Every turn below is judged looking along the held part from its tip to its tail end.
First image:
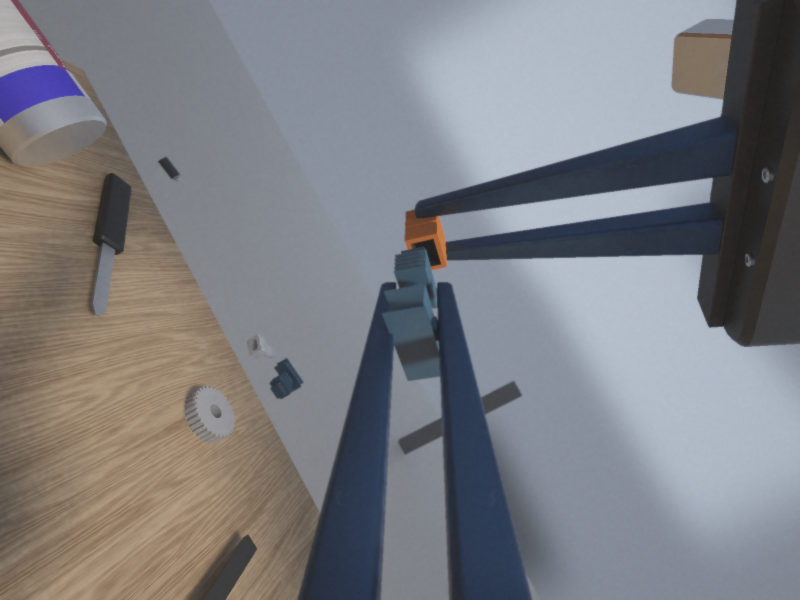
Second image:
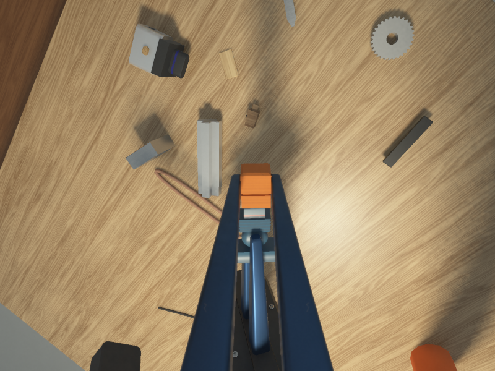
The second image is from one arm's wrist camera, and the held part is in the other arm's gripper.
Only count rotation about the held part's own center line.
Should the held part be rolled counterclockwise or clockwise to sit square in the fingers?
counterclockwise
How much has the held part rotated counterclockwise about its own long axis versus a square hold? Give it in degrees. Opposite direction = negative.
-13
